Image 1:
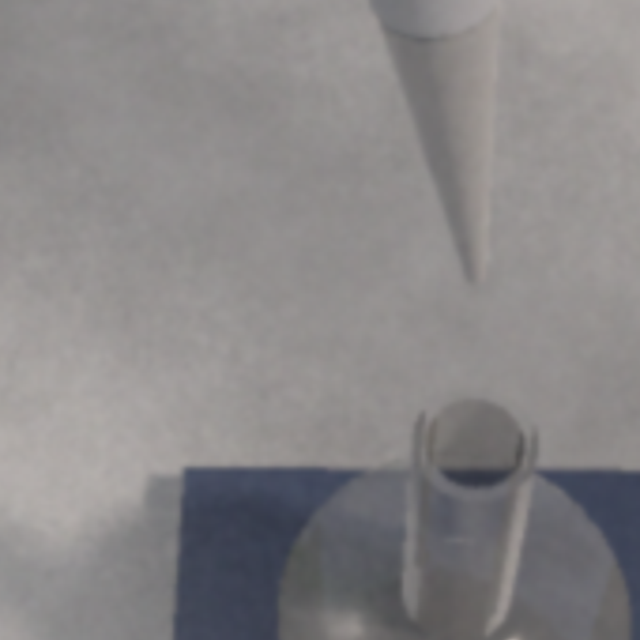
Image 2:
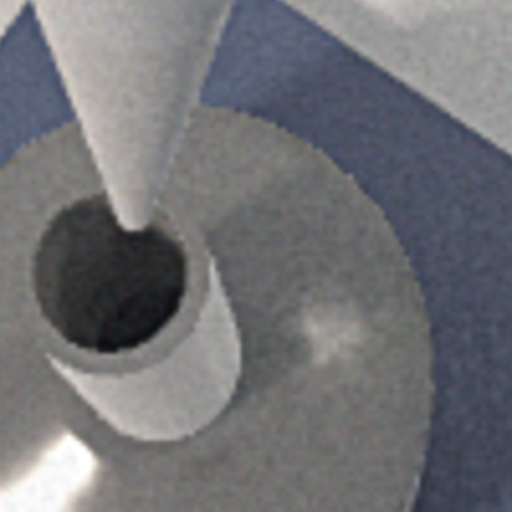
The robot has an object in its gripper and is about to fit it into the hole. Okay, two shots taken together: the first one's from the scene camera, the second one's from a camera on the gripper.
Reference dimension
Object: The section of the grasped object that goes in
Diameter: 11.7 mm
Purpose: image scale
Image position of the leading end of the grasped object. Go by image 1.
(475, 275)
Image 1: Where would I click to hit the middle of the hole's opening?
(475, 443)
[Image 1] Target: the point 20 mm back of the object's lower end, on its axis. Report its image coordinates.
(460, 171)
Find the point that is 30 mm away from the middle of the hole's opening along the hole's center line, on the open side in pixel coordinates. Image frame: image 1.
(491, 321)
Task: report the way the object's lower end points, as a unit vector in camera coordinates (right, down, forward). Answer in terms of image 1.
[0.16, 0.58, 0.80]
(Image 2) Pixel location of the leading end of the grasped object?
(135, 214)
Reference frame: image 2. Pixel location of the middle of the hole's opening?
(110, 271)
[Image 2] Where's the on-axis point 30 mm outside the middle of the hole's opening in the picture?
(66, 198)
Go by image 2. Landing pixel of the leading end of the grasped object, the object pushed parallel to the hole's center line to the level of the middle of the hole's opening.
(171, 290)
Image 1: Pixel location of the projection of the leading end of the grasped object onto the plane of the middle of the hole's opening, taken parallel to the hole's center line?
(460, 408)
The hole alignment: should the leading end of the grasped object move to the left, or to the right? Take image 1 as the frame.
right
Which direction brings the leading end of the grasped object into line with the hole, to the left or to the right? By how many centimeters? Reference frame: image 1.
0.2 cm right
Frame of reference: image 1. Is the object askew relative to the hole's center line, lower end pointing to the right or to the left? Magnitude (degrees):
8° right
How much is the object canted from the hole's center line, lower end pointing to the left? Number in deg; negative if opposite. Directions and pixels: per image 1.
-8
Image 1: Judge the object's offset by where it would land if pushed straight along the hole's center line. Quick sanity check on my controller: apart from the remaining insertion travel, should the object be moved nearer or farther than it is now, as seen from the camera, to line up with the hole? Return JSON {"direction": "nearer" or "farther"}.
{"direction": "nearer"}
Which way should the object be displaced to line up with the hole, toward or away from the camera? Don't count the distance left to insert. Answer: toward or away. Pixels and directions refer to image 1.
toward
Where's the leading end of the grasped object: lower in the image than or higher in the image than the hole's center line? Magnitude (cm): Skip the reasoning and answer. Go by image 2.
0.1 cm lower
